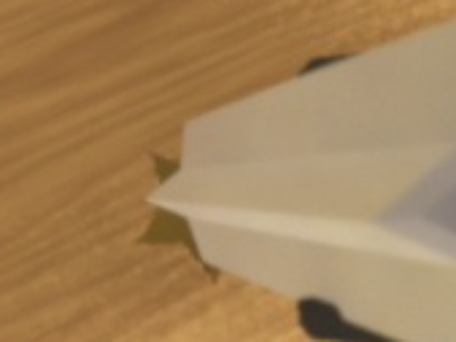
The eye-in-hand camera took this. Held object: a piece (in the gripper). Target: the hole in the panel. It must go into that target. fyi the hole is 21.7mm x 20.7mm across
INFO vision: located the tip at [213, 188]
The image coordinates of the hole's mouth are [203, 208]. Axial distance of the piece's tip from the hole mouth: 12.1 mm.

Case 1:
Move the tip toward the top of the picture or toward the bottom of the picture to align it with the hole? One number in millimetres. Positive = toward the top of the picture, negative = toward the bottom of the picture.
-3
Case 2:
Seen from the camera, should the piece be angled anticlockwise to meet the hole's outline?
Yes
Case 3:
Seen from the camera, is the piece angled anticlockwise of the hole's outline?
No
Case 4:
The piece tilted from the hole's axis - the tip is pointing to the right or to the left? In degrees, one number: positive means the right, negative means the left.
1
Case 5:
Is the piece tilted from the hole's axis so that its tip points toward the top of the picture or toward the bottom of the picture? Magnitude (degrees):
1° up
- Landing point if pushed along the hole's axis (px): [194, 189]
